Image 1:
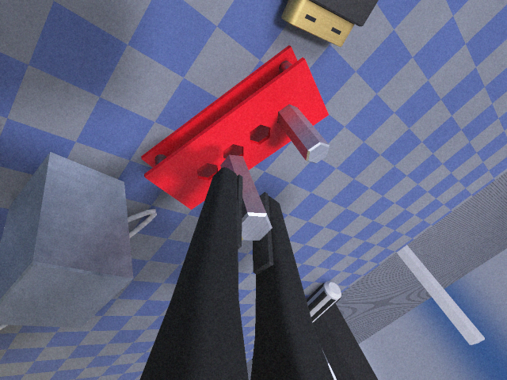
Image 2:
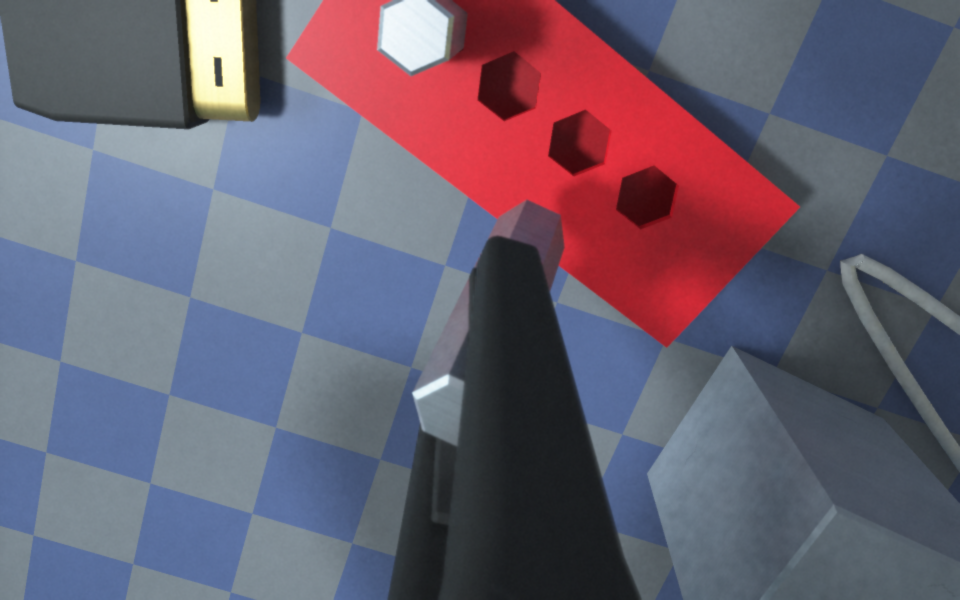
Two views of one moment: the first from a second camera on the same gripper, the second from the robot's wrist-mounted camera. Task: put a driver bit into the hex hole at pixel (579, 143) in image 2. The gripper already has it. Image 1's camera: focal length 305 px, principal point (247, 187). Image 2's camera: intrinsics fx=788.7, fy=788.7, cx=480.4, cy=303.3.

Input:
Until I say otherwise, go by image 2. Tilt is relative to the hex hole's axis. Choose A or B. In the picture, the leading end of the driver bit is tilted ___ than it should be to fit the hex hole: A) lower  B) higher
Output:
B

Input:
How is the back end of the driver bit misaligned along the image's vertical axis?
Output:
Tilted down

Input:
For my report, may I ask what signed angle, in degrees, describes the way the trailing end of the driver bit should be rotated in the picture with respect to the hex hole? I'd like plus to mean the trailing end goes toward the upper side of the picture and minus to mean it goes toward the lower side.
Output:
+14°

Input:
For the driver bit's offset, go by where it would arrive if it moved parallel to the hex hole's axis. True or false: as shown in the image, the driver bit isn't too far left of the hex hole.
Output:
False

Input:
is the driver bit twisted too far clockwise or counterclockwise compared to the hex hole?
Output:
counterclockwise

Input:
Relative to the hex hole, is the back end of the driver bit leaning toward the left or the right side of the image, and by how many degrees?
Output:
Toward the left side, 12 degrees

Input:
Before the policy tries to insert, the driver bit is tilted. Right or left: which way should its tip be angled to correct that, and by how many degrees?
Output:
Left, 12 degrees

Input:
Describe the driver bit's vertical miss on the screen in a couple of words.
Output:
Too far down
